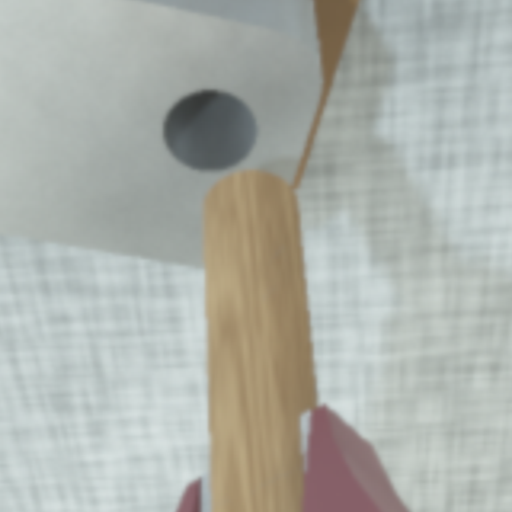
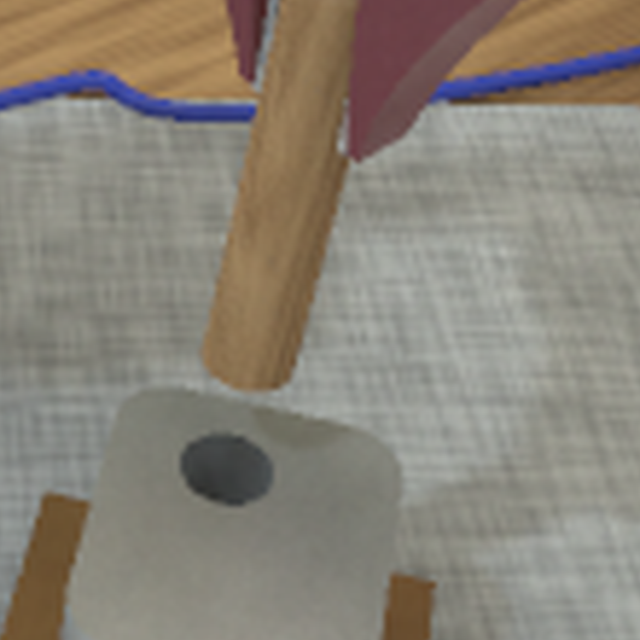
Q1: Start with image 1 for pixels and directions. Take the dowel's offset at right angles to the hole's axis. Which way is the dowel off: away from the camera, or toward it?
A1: away
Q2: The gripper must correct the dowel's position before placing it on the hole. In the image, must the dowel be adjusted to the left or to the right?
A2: To the left
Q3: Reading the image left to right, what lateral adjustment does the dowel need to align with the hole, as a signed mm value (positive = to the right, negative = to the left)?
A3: -5.2 mm
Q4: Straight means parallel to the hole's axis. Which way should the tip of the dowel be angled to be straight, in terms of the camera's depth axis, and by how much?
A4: Away from the camera, 1.8°
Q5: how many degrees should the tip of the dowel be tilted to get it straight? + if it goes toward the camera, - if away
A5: -1.8°
